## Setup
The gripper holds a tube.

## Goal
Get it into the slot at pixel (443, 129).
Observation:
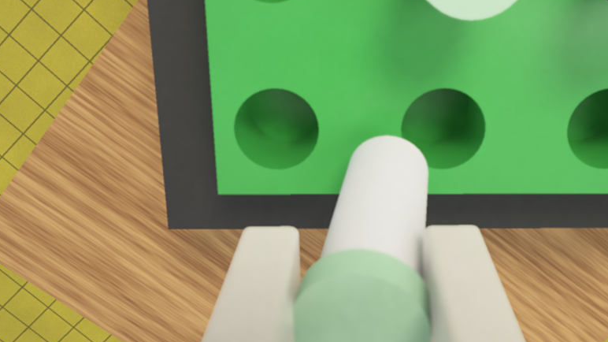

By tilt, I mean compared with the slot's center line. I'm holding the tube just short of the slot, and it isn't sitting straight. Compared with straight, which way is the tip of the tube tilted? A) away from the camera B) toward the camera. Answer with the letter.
B

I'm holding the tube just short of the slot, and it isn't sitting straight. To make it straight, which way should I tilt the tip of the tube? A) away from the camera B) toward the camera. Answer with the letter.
A

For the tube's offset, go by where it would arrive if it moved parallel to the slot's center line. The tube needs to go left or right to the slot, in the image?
Right

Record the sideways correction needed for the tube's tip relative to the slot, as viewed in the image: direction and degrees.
Left, 10°

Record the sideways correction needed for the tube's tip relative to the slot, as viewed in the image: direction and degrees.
Left, 10°

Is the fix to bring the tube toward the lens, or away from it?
Toward the lens, 2.8 mm.

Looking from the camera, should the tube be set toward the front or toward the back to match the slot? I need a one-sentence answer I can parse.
It should be set toward the front.

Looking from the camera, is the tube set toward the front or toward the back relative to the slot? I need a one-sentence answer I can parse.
It is set toward the back.
